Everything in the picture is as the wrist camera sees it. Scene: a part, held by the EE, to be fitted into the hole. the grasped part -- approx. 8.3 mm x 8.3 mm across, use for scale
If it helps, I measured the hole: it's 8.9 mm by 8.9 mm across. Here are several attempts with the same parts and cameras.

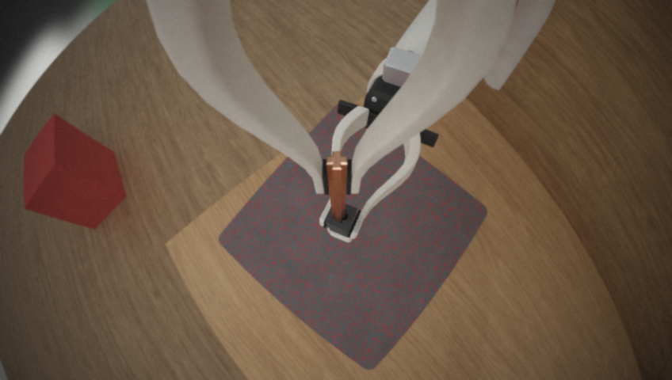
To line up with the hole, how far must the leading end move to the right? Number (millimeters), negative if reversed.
1
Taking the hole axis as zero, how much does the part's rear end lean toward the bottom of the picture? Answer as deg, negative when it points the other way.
-5
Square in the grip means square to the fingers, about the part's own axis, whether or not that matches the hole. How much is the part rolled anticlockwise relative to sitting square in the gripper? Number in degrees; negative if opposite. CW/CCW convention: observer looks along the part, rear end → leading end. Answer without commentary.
0
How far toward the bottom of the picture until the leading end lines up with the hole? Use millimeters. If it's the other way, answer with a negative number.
-1
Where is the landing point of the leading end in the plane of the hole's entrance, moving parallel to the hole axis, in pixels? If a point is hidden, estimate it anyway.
(338,215)
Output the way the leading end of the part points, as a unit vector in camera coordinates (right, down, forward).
[0.02, 0.37, 0.93]

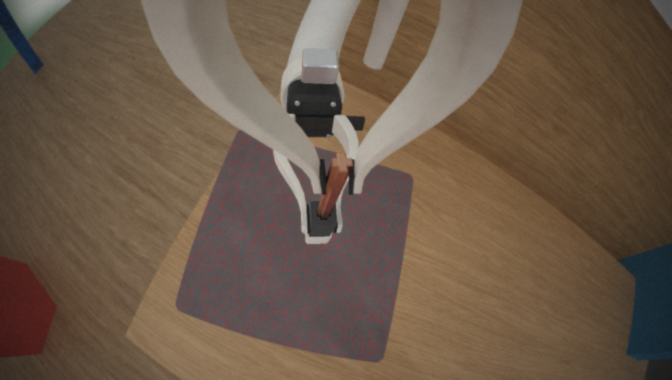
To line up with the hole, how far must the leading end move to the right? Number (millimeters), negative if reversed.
0
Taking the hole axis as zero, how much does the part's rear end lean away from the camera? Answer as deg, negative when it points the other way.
-2
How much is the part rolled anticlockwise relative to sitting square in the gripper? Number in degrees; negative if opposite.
5
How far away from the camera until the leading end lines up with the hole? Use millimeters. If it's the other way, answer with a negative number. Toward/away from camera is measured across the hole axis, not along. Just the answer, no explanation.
0
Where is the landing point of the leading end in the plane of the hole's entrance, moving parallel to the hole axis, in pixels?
(323,212)
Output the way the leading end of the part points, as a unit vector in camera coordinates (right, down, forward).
[-0.14, 0.34, 0.93]

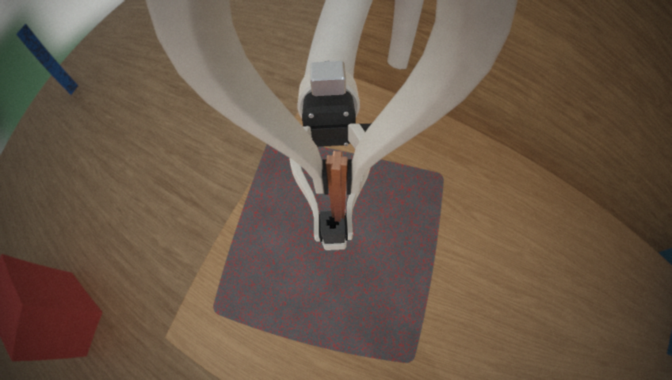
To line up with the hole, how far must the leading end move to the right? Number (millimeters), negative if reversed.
-4
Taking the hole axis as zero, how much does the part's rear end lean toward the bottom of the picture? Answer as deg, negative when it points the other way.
0
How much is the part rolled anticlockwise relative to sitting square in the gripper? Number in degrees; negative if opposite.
-7
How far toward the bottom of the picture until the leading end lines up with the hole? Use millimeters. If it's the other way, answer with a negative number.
1
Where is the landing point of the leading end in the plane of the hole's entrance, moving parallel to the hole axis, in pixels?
(338,220)
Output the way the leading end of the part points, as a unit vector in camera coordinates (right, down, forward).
[0.02, 0.37, 0.93]

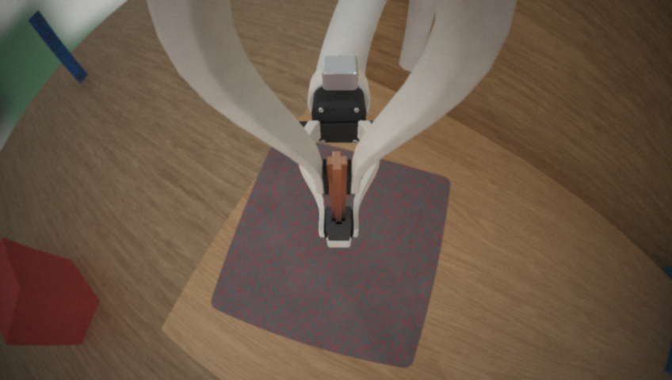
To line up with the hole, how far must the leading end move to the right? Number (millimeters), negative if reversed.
0
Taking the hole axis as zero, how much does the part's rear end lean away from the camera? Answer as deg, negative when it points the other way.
0
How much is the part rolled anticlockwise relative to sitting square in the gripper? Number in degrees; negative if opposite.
0
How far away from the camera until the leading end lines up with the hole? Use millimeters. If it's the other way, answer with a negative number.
0
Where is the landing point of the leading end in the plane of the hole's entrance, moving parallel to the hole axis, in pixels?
(338,217)
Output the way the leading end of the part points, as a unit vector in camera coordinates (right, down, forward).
[0.02, 0.37, 0.93]

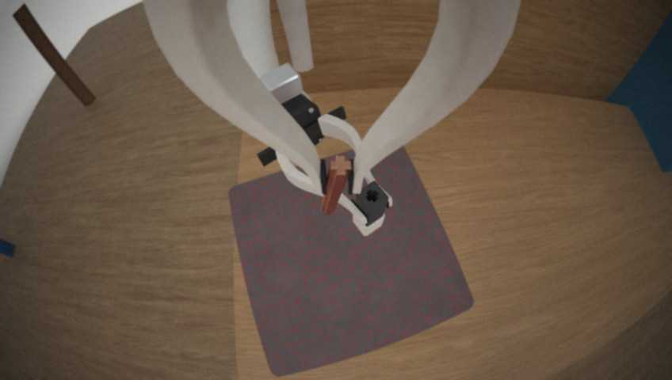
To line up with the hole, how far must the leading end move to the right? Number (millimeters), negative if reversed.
30
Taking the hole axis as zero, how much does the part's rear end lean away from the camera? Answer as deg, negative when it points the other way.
-7
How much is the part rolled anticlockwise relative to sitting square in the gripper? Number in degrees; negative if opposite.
2
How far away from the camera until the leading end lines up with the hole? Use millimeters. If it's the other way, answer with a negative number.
11
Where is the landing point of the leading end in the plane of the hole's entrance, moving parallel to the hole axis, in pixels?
(328,210)
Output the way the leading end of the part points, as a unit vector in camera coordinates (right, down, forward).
[-0.10, 0.29, 0.95]

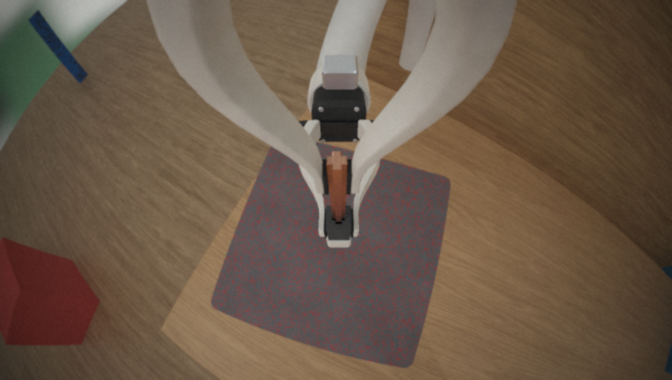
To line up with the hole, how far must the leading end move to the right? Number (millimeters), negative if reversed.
0
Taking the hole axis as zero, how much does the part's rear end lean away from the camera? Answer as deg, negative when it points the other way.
0
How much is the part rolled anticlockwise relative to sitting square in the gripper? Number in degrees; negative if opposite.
0
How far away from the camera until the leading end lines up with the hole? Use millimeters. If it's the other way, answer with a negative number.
0
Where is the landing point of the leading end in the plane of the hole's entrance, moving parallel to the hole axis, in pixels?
(338,217)
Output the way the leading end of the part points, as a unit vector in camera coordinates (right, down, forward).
[0.02, 0.37, 0.93]

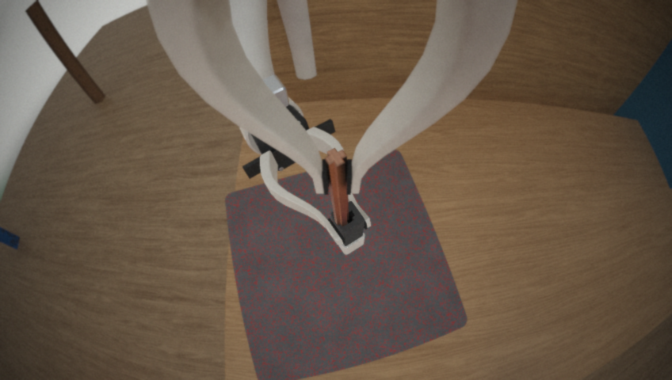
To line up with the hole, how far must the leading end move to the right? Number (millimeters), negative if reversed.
4
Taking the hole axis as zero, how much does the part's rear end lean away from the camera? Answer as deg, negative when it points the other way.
0
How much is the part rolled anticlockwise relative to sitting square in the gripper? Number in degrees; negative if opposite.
29
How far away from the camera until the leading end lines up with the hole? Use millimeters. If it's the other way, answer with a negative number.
3
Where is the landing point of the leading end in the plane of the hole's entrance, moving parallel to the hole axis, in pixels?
(341,221)
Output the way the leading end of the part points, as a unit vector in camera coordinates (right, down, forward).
[0.05, 0.43, 0.90]

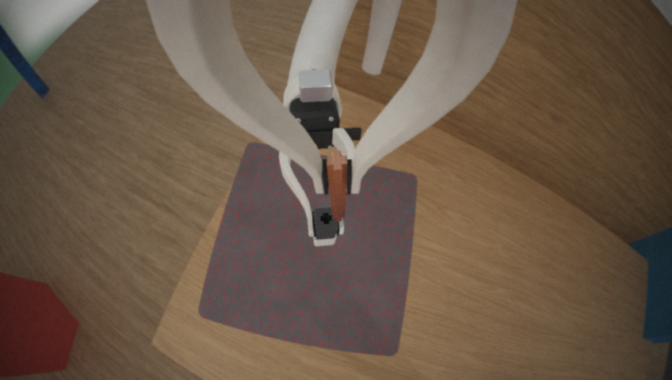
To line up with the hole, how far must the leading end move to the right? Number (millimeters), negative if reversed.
-8
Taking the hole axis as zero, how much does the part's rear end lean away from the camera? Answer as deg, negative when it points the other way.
-2
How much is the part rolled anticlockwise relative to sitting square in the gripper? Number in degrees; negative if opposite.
4
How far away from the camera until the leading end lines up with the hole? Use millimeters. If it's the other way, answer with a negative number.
5
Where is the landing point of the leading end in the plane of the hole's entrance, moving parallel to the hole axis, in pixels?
(335,226)
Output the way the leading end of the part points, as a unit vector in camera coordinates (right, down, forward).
[0.02, 0.37, 0.93]
